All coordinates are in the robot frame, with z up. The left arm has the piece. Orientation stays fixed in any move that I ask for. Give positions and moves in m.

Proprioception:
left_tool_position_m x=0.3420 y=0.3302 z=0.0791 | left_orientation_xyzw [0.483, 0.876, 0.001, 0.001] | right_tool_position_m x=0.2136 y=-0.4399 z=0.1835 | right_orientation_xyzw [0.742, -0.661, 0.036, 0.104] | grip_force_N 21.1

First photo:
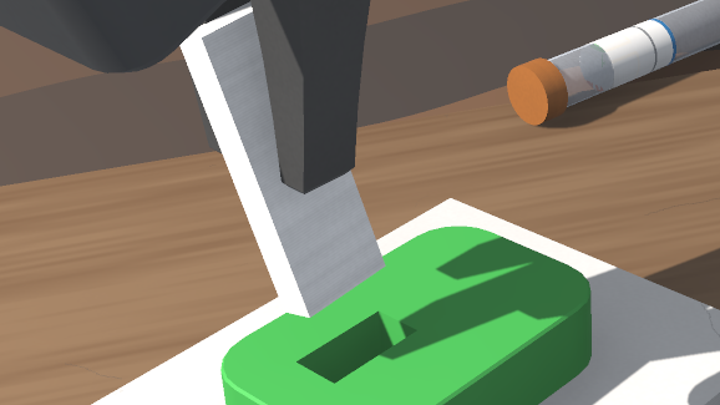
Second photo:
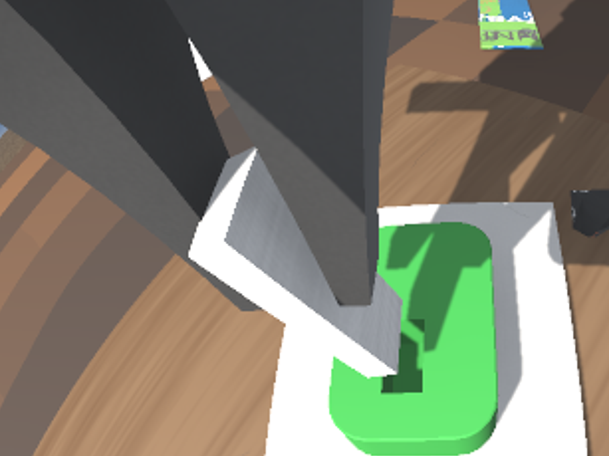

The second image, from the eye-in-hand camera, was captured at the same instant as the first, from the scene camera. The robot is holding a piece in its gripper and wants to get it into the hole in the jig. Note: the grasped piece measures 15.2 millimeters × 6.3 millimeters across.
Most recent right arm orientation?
[0.742, -0.661, 0.036, 0.104]

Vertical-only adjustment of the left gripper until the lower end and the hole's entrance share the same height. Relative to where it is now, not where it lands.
x=0.0000 y=0.0000 z=-0.0104
